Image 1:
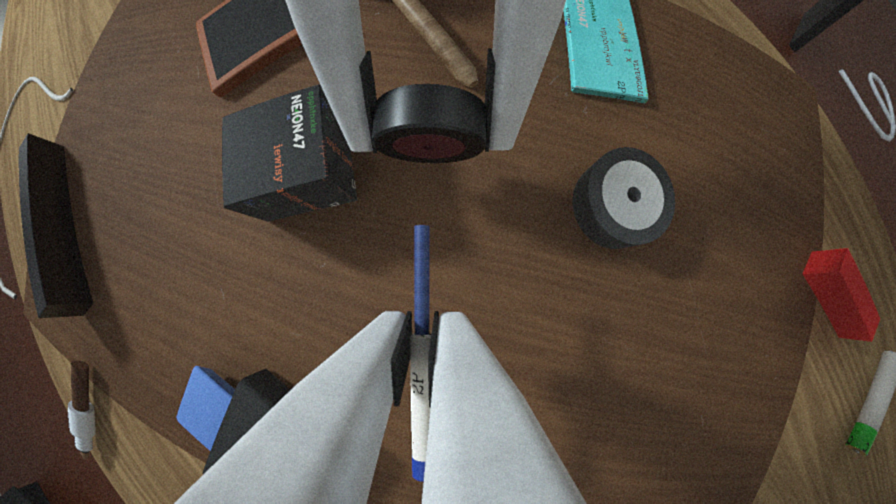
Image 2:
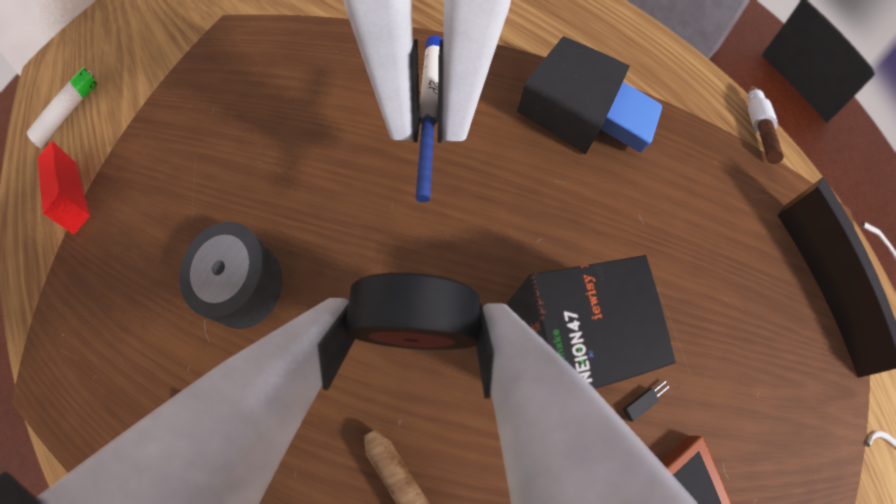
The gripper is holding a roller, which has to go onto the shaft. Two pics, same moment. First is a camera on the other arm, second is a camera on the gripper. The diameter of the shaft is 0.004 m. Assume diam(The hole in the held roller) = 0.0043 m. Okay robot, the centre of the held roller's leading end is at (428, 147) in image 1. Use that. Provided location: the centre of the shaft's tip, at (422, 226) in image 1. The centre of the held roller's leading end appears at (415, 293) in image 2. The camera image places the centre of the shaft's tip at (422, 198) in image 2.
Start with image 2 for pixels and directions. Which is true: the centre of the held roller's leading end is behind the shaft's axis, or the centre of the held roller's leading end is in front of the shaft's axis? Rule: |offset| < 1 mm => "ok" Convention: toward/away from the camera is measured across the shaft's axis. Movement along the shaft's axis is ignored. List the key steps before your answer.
Image 2: leading end at (415, 293), shaft at (422, 198)
Image 1: leading end at (428, 147), shaft at (422, 226)
Let g be the gap along the axis, d the offset away from image 2's camera, and s the offset to the right in image 2
s ≈ -0.5 mm
In image 2 it looks 24.6 mm out along the axis: 0.86 g + 0.51 d = 24.6
In image 1 it looks 23.4 mm out along the axis: 0.99 g - 0.12 d - 0.02 s = 23.4
Solving: g = 24.5 mm, d = 7.0 mm
Answer: Behind
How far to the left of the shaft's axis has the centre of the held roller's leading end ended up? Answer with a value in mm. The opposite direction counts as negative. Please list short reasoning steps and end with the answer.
Leading end at (415, 293), shaft at (422, 198)
Gap along the axis ≈ 24.4 mm
Pushed straight on, it lands at (420, 211)
Its miss has a component of 1.9 px to the left
Scale that way ≈ 3.58 px/mm
Offset = 1.9 / 3.58 = 0.5 mm
Answer: 0.5
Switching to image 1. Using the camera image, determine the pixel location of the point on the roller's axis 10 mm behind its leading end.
(430, 117)
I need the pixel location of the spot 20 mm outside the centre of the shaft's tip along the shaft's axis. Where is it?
(423, 154)
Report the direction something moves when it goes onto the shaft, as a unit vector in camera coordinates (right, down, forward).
[0.00, 1.00, -0.06]
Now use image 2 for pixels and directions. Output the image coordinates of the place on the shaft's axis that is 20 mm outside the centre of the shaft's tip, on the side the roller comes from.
(418, 268)
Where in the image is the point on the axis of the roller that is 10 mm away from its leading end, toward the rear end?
(412, 330)
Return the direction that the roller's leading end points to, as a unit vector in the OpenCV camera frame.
[0.05, -0.92, 0.39]
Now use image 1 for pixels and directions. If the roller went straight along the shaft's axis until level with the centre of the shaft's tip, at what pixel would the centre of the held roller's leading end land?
(427, 229)
